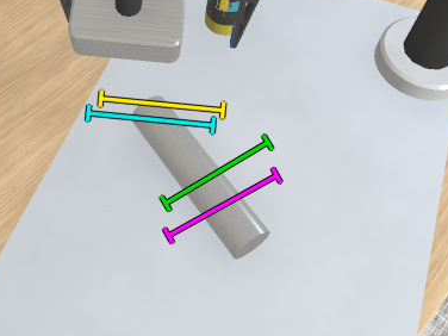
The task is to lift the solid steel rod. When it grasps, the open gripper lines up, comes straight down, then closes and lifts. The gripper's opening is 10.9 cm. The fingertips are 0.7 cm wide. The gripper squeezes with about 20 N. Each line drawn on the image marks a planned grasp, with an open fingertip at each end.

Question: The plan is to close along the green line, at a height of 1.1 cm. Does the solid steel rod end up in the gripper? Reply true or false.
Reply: true
